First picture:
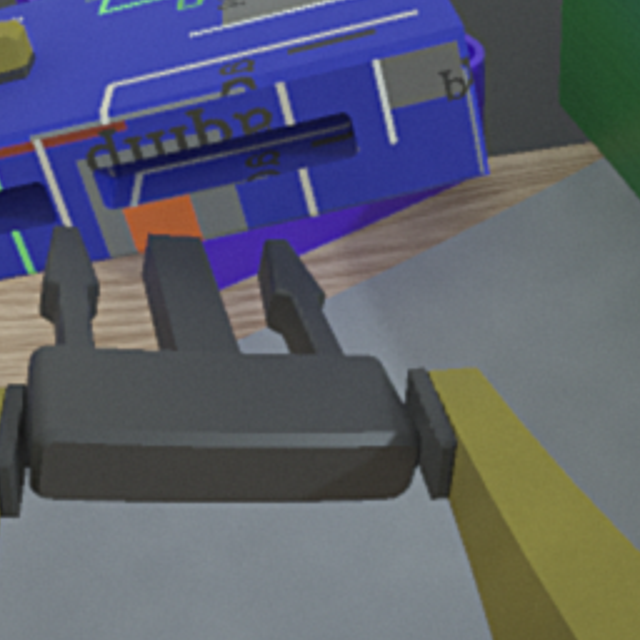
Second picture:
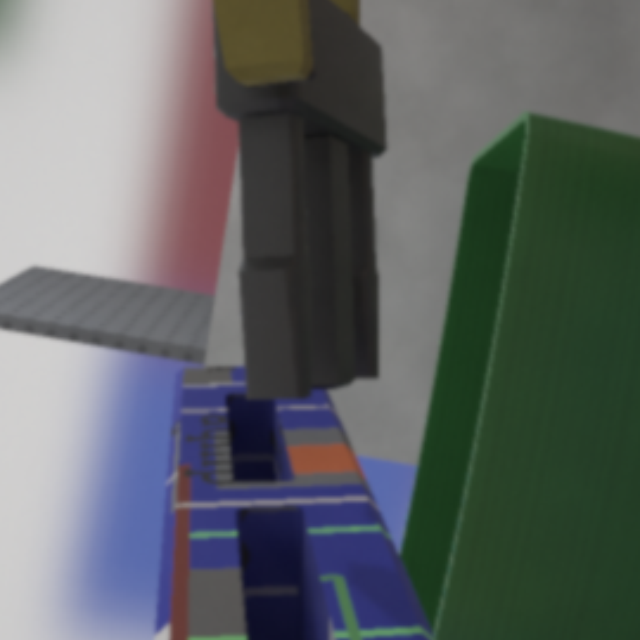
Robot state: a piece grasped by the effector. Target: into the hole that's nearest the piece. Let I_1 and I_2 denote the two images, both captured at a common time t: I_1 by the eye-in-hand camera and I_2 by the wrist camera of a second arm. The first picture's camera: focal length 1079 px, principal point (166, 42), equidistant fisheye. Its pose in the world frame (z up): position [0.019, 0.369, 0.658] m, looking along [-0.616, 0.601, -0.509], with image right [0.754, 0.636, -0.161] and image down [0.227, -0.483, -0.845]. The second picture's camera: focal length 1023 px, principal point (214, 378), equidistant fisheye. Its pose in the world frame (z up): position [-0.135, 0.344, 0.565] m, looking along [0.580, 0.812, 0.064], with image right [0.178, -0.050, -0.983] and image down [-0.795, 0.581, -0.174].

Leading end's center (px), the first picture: (170, 254)
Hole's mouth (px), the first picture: (224, 163)
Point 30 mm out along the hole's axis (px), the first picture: (220, 284)
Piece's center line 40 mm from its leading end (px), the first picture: (223, 436)
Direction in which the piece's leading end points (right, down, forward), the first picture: [-0.13, -0.31, 0.94]
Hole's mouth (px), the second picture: (255, 431)
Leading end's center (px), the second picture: (320, 387)
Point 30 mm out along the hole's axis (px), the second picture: (250, 201)
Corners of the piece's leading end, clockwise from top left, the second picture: (244, 399), (334, 377), (380, 377), (302, 399)
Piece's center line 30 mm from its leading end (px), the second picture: (312, 138)
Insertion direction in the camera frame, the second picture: [0.03, 0.96, 0.26]
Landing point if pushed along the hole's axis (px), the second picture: (320, 453)
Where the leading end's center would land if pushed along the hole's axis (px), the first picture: (173, 222)
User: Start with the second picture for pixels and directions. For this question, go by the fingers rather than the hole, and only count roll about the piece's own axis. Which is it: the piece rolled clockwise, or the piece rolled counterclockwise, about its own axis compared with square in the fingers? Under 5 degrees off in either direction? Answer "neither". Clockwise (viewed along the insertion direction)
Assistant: Clockwise
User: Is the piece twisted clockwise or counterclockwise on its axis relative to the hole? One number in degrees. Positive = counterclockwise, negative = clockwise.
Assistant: -24
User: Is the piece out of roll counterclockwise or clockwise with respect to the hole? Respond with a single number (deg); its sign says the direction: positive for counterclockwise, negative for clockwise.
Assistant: -24
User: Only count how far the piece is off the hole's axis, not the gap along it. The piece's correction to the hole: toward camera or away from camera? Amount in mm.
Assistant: Away from camera, 9 mm.
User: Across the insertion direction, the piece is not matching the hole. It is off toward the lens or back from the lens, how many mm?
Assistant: Toward the lens, 9 mm.
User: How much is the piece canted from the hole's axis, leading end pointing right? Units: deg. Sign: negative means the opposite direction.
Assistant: 1
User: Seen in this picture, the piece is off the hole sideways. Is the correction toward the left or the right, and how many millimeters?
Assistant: Toward the left, 8 mm
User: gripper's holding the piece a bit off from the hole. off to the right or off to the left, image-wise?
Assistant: to the right
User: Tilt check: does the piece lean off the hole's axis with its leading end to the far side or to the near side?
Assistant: Near side
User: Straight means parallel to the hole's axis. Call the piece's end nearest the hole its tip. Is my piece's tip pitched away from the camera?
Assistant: No.
